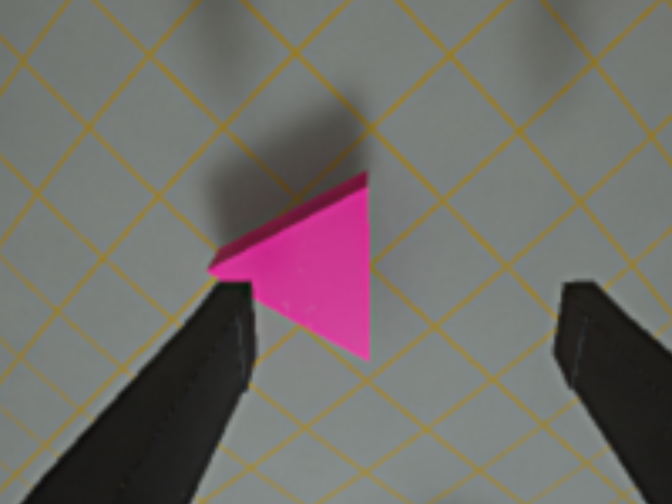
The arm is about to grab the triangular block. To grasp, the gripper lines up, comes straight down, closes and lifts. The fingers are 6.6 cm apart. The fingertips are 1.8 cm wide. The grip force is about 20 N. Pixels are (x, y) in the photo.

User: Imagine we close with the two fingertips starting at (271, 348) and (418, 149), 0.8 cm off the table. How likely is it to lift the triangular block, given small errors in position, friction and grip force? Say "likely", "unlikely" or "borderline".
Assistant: likely
